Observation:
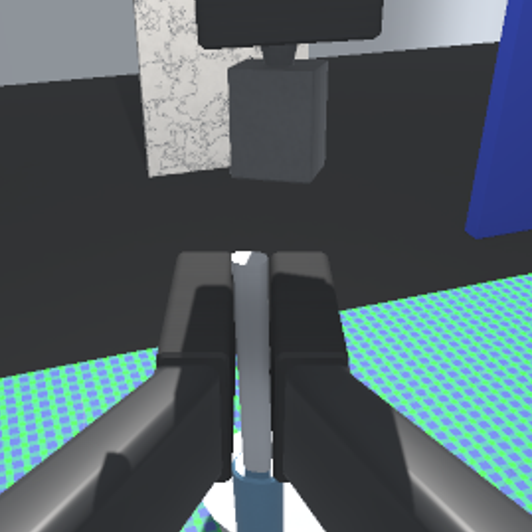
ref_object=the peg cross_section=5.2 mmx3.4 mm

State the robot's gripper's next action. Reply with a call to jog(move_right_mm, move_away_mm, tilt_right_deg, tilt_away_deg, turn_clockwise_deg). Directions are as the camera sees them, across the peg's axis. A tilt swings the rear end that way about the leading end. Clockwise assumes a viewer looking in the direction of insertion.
jog(-4.4, -4.5, -1, -10, -4)
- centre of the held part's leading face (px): (278, 171)
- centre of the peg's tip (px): (249, 257)
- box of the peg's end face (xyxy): [231, 250, 267, 265]
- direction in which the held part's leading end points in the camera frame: [0.02, 0.87, 0.50]
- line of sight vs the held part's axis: 74°
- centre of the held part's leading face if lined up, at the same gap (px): (246, 188)
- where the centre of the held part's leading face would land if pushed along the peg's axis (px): (279, 240)
